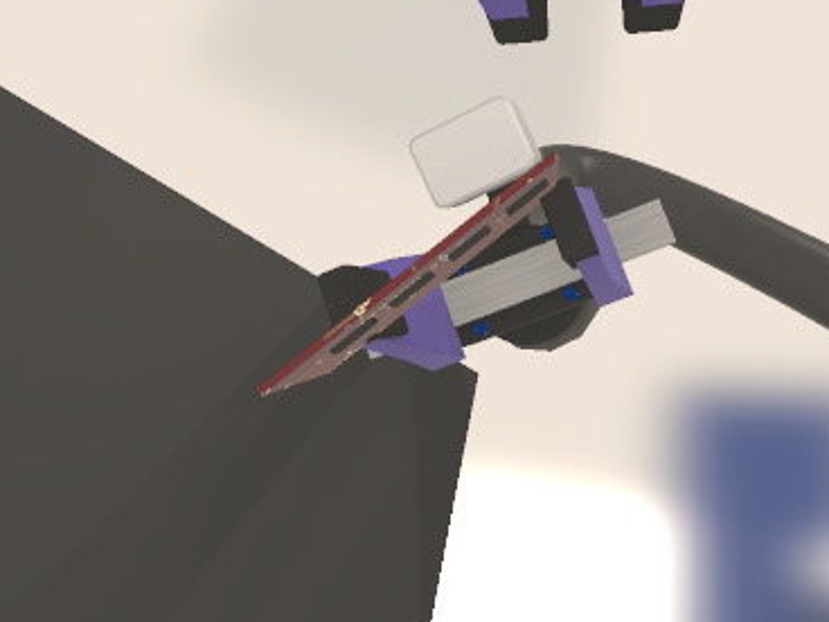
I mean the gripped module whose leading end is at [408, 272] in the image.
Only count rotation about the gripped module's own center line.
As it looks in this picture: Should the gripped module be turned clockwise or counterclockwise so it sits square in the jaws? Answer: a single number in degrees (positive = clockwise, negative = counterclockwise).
18
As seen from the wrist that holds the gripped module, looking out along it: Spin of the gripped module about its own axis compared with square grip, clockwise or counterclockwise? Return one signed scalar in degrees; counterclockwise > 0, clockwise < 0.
-18
